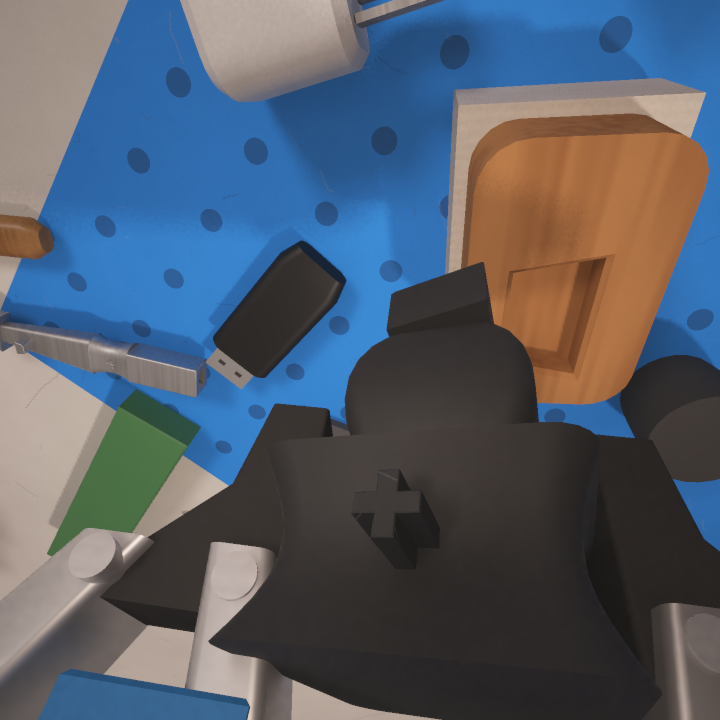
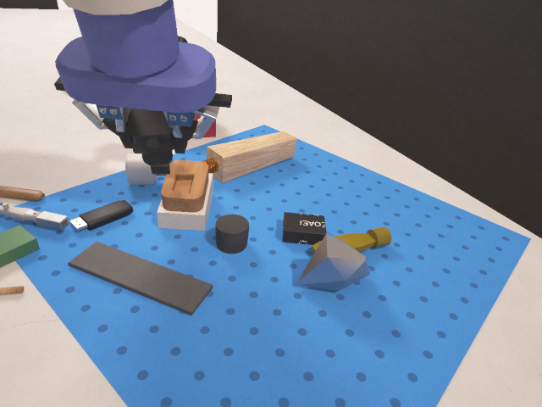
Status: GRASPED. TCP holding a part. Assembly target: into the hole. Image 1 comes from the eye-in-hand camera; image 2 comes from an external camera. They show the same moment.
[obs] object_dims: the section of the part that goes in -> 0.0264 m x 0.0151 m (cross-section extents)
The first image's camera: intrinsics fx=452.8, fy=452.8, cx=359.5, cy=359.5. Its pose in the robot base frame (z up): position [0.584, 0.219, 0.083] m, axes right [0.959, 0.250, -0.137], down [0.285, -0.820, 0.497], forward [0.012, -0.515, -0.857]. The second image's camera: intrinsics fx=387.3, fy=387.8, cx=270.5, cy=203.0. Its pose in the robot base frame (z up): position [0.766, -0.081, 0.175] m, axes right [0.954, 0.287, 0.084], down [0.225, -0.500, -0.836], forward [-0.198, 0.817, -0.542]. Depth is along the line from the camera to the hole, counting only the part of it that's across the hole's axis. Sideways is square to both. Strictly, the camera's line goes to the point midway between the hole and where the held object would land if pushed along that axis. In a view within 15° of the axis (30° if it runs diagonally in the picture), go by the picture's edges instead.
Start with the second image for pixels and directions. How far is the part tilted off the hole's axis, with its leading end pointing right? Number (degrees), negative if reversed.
4

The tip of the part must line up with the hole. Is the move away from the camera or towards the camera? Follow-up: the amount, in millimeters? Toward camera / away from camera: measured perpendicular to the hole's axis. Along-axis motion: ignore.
Towards, 11.6 mm

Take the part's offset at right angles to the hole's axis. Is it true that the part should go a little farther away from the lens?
No

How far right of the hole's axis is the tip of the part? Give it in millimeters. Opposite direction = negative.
-17.6

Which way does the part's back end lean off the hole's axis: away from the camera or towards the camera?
Towards

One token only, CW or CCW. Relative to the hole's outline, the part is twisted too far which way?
CCW

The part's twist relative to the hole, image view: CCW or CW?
CCW

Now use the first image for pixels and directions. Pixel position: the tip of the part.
(449, 327)

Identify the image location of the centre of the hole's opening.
(547, 323)

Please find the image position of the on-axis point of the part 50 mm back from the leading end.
(446, 665)

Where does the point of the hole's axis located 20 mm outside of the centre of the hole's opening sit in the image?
(571, 389)

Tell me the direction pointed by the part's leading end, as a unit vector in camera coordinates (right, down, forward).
[0.13, -0.74, 0.66]

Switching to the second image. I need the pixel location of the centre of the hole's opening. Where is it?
(183, 182)

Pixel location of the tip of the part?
(160, 165)

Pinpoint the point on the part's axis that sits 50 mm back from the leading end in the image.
(150, 120)

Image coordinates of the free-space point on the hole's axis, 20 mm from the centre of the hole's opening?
(181, 164)

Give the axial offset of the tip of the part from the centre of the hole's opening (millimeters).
12.5 mm

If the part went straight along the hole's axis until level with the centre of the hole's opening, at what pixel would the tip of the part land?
(162, 176)

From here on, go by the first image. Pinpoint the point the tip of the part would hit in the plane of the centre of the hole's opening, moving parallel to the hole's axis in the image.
(447, 291)
